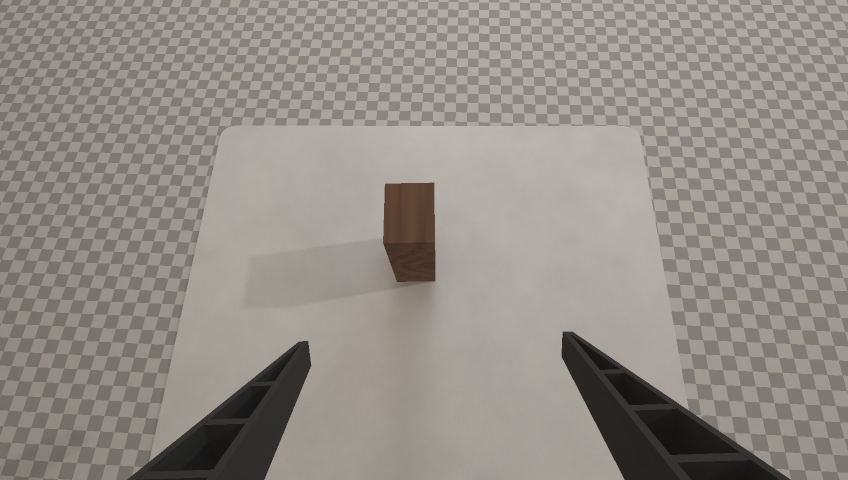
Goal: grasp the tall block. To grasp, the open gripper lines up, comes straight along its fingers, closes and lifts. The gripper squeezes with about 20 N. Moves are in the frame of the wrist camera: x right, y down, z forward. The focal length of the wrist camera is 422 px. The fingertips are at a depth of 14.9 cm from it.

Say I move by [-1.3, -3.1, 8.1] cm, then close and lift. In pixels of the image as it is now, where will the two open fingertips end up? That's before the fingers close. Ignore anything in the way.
[326, 257] and [489, 250]

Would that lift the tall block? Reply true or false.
true

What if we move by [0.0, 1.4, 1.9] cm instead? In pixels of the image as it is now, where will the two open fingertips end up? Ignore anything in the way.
[323, 375] and [547, 367]

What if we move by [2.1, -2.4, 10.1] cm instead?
[391, 266] and [541, 260]

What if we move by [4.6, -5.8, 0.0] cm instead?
[439, 190] and [692, 179]
